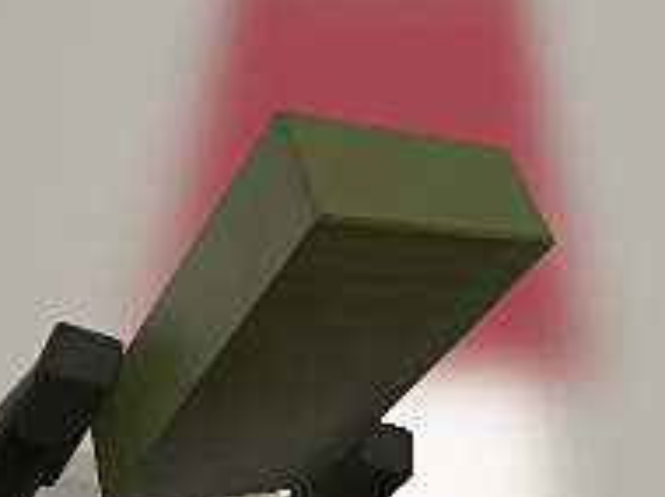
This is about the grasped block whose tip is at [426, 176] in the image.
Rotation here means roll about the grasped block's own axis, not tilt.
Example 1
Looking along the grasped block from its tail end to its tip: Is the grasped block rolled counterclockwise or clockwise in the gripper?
Clockwise
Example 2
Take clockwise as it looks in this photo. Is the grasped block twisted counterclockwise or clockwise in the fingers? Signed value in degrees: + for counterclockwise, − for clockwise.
21
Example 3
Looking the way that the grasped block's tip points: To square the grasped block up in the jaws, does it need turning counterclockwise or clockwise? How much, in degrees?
21° counterclockwise
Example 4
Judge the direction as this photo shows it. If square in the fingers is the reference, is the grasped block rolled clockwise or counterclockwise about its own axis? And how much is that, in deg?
21° counterclockwise
